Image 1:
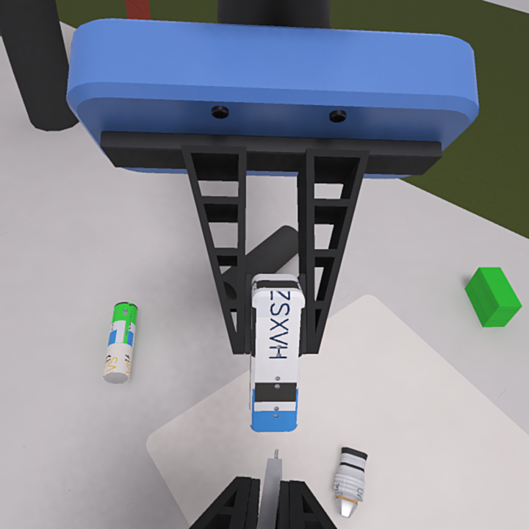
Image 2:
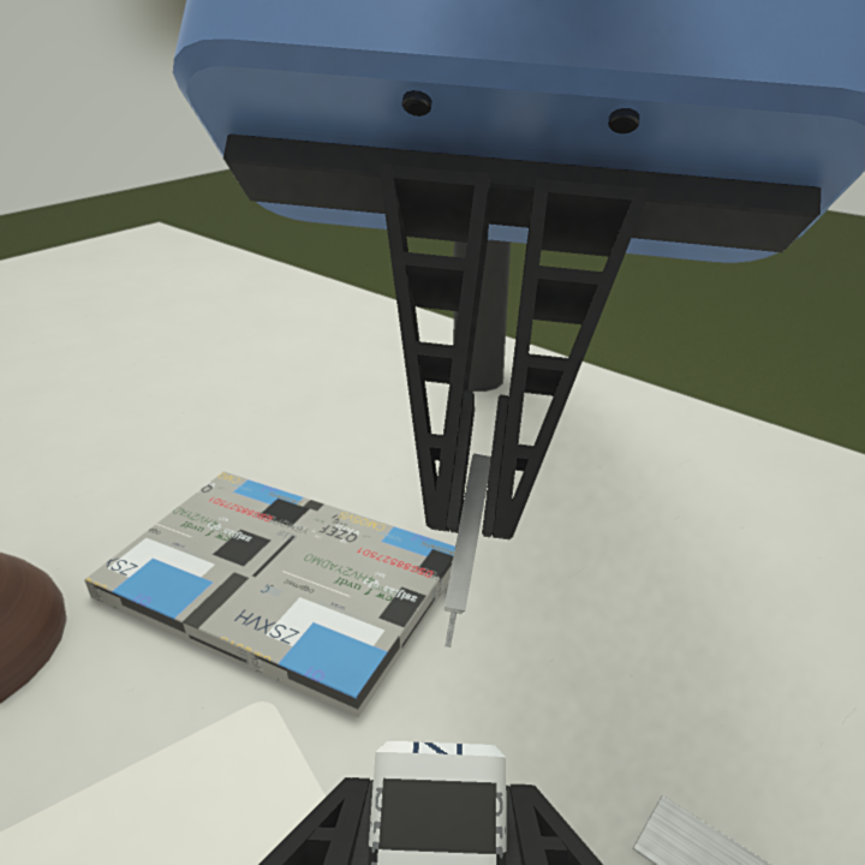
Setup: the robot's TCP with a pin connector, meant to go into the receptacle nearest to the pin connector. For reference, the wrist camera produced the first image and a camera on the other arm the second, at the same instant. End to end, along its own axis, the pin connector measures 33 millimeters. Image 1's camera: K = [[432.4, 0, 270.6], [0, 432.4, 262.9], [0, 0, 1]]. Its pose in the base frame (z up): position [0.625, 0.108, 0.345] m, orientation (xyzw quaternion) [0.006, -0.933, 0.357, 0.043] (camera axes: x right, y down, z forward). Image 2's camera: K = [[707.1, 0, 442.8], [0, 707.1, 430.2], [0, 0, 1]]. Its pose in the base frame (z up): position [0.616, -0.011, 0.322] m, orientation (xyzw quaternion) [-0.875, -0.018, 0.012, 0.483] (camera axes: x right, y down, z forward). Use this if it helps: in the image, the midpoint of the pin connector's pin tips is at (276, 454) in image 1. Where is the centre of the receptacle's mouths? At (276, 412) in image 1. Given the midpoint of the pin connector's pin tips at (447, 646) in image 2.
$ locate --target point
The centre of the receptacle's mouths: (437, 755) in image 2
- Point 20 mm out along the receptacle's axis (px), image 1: (281, 461)
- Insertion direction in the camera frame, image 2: [-0.04, 0.89, -0.45]
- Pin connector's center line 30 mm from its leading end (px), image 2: (478, 477)

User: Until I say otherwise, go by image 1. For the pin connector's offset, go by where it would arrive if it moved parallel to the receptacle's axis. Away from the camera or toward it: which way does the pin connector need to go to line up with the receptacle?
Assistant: toward

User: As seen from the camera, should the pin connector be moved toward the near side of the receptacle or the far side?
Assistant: near

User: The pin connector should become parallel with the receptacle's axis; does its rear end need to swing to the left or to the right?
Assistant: Right
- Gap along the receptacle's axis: 16.6 mm
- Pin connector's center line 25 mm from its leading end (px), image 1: (267, 527)
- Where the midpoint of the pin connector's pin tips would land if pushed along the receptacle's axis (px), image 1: (272, 415)
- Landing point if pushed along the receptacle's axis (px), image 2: (444, 755)
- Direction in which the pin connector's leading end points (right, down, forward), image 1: [0.09, -0.16, 0.98]

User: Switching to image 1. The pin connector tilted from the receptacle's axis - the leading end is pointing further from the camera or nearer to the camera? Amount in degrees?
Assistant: Further, 9°

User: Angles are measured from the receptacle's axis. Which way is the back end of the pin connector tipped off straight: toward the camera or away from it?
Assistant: The back end is tipped toward the camera.

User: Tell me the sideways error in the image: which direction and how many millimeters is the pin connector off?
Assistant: Left, 1.1 mm
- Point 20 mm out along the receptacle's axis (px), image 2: (442, 625)
